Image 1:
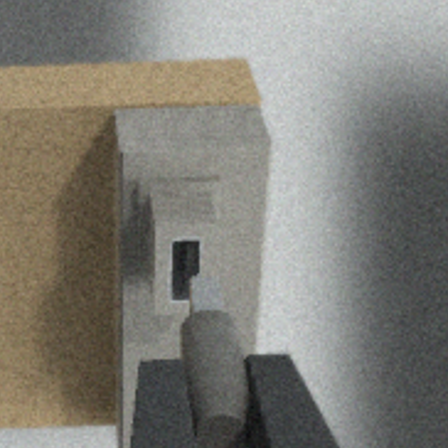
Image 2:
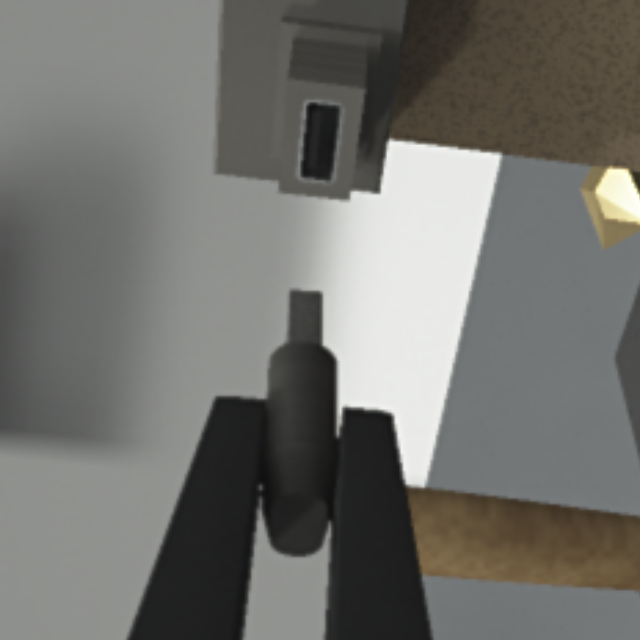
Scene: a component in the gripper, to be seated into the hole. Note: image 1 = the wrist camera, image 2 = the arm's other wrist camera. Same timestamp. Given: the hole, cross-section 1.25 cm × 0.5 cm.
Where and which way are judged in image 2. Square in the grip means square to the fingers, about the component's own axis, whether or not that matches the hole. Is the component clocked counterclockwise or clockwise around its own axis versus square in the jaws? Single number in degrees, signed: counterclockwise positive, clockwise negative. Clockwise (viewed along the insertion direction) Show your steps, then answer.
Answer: Across its tip, its midline runs from (286, 323) to (319, 325)
Square in the fingers, that would run from (286, 323) to (319, 325)
So it's rolled about 0°
So: 0
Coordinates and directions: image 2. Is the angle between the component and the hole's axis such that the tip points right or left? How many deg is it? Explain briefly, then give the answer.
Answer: Tip at (303, 324)
30 mm back along its center line: (298, 487)
If it were straight, that would be at (287, 485)
The difference has a component of 11.1 px right
At about 8.46 px/mm, that's 11.1 / 8.46 = 1.3 mm
Its back end leans asin(1.3 / 30) = 2° that way, so its tip points left
So: left, 2°
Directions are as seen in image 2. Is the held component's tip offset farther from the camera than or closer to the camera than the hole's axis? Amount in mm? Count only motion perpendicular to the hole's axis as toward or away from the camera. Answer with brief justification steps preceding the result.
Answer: Image 2: tip at (303, 324), hole at (320, 142)
Image 1: tip at (203, 309), hole at (185, 270)
Let g be the gap along the axis, d the offset away from image 2's camera, and s the offset to the right in image 2
s ≈ 0.1 mm
In image 2 it looks 23.9 mm out along the axis: 0.5 g + 0.86 d = 23.9
In image 1 it looks 6.6 mm out along the axis: 0.51 g - 0.85 d - 0.15 s = 6.6
Solving: g = 30.1 mm, d = 10.3 mm
So: farther, 10.3 mm
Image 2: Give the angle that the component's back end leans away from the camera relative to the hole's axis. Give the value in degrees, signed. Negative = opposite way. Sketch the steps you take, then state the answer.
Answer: If it were straight, the component would be seen about 39° from end-on
It's seen about 39° from end-on
Its back end leans 39 - 39 = 0°
So: 0
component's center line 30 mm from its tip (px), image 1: (217, 421)
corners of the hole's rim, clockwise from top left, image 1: (172, 240), (200, 239), (197, 299), (170, 300)
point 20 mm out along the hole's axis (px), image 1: (196, 329)
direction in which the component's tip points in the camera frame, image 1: [0.06, -0.58, 0.82]
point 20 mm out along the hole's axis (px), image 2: (312, 219)
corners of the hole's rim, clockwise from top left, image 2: (307, 101), (341, 106), (332, 181), (299, 177)
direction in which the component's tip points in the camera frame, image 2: [-0.01, -0.73, 0.68]
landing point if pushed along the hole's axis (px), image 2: (314, 201)
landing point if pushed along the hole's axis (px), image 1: (185, 220)
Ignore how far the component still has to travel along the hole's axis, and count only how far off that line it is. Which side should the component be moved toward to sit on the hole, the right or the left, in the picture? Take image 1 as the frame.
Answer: left
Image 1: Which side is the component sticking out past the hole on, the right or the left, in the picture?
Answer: right
